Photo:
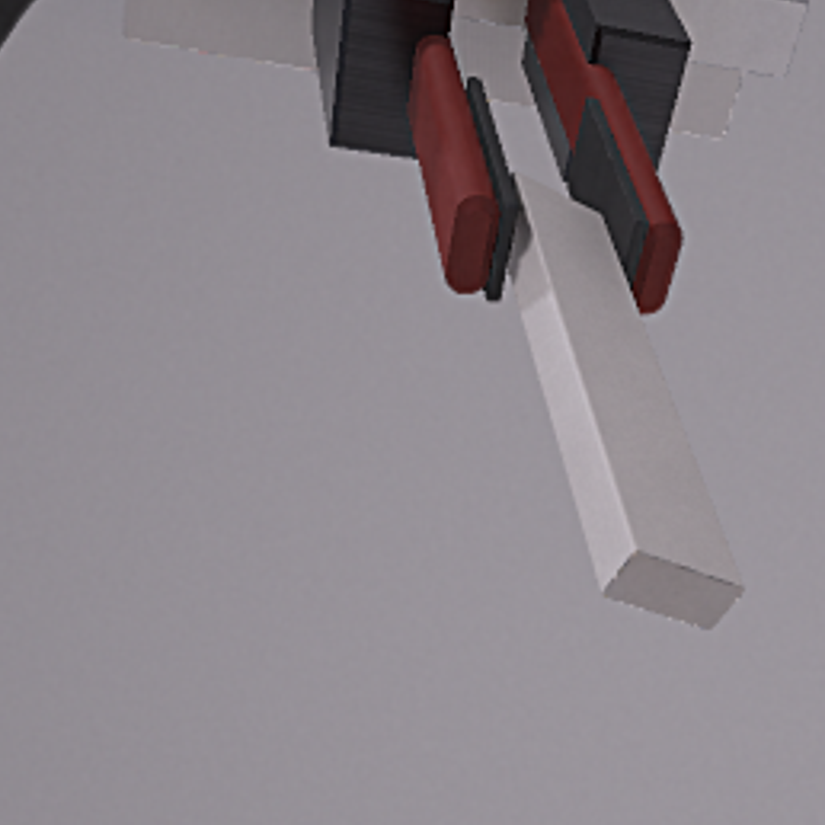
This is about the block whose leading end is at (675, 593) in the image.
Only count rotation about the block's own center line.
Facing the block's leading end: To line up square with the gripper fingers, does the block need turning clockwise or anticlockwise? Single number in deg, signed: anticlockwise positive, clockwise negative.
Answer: 20

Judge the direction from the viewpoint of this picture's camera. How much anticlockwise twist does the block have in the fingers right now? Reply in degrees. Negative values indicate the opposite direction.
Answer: -20

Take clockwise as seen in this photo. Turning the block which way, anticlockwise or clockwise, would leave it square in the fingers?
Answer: anticlockwise

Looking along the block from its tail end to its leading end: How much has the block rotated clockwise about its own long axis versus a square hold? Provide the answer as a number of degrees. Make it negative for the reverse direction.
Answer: -20
